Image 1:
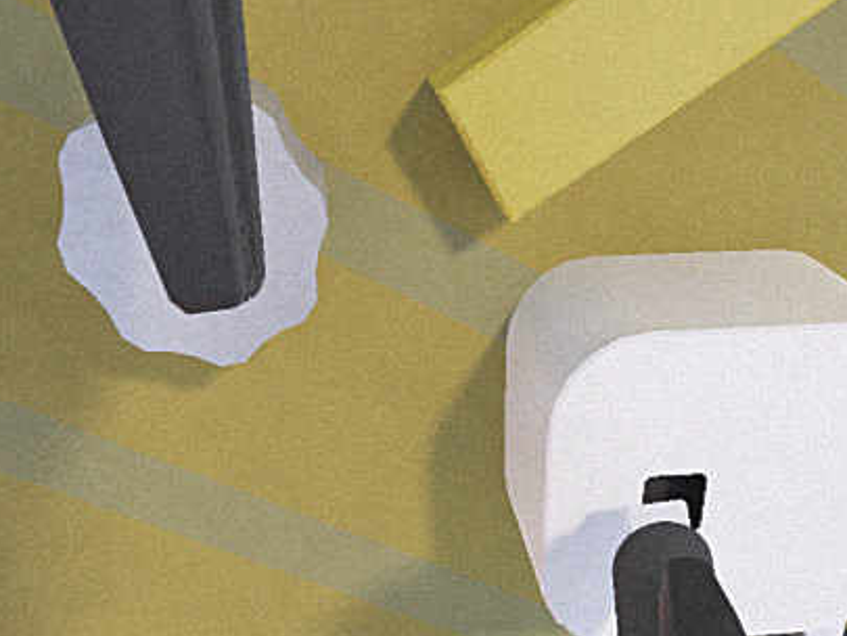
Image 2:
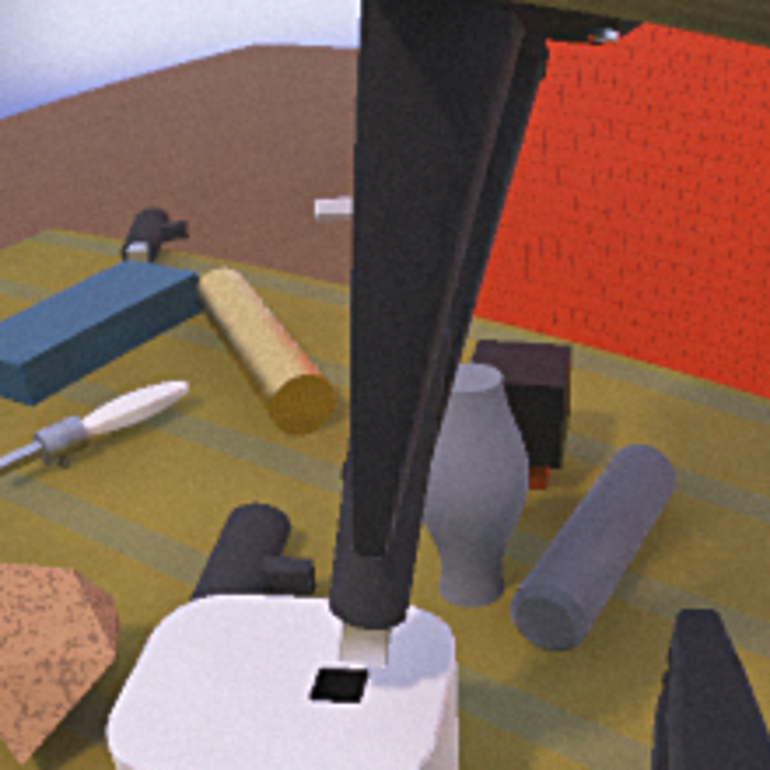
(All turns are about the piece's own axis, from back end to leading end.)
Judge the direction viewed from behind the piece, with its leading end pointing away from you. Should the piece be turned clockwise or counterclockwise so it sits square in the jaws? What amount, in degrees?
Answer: Clockwise, 12°
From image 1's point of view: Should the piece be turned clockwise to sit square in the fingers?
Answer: Yes
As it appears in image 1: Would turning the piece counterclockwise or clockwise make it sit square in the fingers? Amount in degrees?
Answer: Clockwise, 12°
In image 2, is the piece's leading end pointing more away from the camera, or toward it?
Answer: Away
